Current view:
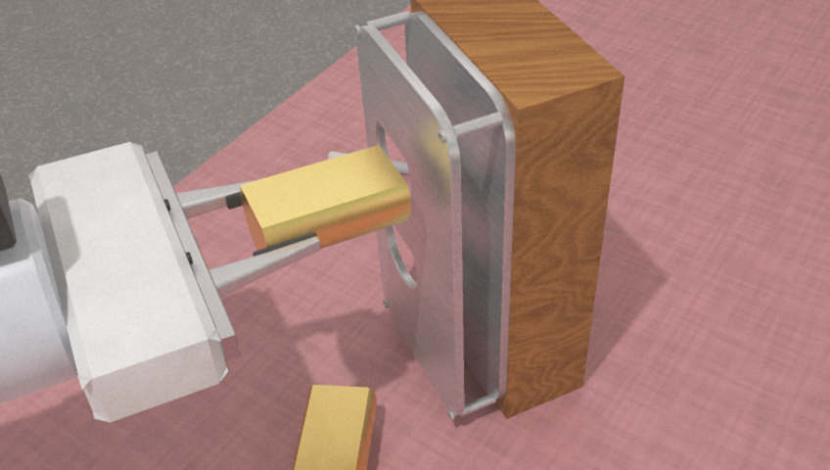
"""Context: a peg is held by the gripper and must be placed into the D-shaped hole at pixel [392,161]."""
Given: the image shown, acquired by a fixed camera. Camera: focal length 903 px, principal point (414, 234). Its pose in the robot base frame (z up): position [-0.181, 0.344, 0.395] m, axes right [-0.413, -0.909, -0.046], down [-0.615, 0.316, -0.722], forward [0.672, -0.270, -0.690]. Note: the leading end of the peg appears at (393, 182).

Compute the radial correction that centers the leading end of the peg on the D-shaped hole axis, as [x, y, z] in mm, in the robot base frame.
[23.5, 0.0, -8.9]

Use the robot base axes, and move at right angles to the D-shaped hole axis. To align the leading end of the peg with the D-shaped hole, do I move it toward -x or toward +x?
+x

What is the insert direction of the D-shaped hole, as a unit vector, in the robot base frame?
[0.00, -1.00, 0.00]

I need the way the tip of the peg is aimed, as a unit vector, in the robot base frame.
[0.01, -1.00, -0.04]

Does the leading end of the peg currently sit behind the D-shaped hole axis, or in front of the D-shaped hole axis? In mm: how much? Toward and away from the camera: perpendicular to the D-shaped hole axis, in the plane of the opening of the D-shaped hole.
23.5 mm in front

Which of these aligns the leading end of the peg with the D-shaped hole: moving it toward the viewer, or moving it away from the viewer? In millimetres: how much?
23.5 mm away

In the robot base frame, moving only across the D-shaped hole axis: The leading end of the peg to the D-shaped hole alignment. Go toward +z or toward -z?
-z

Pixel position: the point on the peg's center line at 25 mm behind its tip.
(338, 198)

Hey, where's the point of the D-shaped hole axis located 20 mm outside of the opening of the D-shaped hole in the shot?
(351, 174)

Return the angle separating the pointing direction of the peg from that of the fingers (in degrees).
0

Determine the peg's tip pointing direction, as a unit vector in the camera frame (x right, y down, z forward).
[0.91, -0.30, 0.30]

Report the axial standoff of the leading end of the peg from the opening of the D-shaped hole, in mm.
9.3

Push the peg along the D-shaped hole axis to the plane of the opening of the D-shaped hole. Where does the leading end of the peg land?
(413, 175)

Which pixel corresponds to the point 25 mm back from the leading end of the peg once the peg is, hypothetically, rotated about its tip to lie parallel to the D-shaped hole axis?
(338, 200)

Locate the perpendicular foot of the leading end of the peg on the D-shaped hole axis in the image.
(373, 167)
